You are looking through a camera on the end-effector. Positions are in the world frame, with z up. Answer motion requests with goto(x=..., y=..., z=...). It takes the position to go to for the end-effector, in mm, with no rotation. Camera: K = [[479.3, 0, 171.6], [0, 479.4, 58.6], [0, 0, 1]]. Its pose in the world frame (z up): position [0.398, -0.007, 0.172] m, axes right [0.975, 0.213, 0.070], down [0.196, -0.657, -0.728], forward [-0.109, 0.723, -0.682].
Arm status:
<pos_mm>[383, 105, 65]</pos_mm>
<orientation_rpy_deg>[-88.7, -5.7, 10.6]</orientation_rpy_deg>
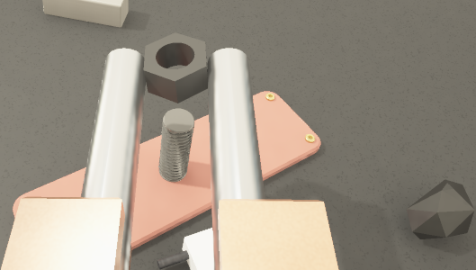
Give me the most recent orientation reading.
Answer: [-88.7, -5.7, 10.6]

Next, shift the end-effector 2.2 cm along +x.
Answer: goto(x=405, y=105, z=65)
